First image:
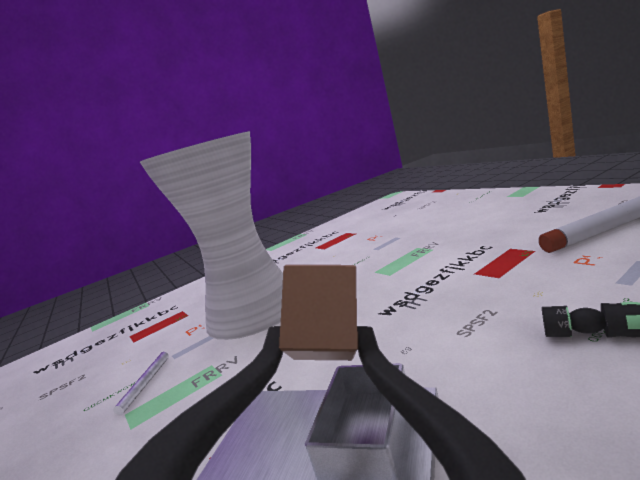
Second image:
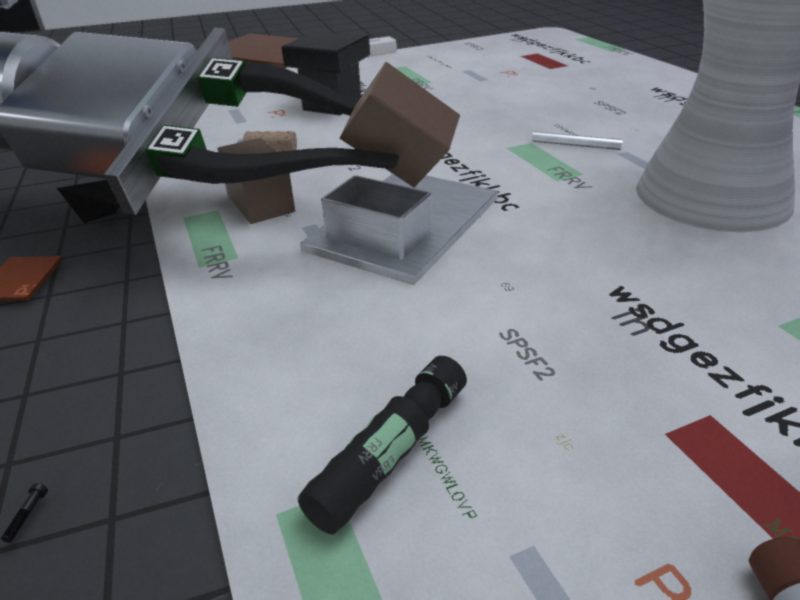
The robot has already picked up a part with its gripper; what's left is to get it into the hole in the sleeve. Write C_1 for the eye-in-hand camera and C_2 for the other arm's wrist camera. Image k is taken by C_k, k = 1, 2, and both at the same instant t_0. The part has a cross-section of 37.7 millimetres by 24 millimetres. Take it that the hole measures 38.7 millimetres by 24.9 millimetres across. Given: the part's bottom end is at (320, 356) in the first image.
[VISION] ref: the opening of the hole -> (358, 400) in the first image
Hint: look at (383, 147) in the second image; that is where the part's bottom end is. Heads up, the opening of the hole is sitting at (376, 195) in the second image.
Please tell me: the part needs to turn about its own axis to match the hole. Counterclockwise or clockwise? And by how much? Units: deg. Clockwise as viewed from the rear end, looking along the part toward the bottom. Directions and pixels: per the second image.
clockwise, 20°
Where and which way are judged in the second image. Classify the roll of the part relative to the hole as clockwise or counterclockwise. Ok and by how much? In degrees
counterclockwise, 20°
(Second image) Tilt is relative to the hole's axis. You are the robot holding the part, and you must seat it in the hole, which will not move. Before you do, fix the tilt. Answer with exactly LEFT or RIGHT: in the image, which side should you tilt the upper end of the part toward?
LEFT
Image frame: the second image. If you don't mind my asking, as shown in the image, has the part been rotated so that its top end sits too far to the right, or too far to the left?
Its top end sits 31° too far to the right.
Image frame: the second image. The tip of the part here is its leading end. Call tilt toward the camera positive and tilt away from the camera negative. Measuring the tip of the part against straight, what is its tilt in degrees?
-26°
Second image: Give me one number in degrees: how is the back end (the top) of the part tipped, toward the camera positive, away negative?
+26°
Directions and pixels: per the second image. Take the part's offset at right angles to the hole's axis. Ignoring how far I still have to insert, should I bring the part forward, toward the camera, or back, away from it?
I should bring it forward.
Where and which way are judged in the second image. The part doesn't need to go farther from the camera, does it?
No, it doesn't.
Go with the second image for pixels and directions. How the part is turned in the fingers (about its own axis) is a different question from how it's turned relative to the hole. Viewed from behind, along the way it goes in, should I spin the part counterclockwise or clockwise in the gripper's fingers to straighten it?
counterclockwise
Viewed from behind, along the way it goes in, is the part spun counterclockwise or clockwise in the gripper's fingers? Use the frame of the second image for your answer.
clockwise
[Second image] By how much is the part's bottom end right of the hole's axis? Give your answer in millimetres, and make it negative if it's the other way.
+4.6
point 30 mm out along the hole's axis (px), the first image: (336, 326)
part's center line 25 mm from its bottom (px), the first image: (321, 286)
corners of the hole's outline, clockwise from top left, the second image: (323, 198), (355, 176), (428, 192), (399, 217)
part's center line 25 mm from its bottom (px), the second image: (414, 109)
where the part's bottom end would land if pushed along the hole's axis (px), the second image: (386, 187)
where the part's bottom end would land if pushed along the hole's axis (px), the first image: (334, 401)
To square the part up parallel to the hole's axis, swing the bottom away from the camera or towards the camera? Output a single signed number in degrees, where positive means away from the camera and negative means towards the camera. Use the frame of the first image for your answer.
+36
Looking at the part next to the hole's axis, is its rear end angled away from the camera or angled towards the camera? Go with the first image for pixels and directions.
away
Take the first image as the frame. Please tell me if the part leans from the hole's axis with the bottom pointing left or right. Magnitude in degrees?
left, 18°
